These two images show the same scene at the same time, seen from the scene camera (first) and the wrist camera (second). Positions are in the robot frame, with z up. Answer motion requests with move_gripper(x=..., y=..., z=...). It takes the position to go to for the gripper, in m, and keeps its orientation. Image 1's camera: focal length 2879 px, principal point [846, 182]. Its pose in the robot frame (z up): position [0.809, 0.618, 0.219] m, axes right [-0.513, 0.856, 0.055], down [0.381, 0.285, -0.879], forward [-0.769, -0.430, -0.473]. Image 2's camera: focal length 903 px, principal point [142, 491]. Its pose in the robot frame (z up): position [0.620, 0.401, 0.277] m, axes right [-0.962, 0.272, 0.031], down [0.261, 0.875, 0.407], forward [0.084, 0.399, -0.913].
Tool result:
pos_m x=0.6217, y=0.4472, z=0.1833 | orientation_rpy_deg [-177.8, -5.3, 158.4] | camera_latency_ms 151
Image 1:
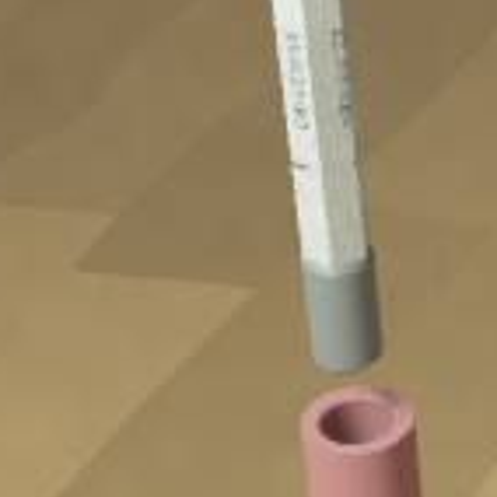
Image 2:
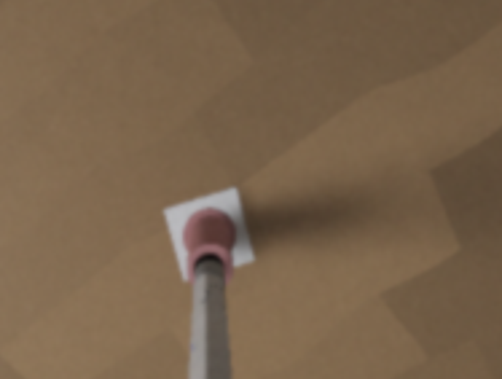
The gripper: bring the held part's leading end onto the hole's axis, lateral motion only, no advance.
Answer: move_gripper(x=0.6217, y=0.4474, z=0.1833)
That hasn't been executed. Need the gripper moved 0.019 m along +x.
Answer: move_gripper(x=0.6407, y=0.4472, z=0.1833)
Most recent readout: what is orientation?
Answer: [-177.8, -5.3, 158.4]
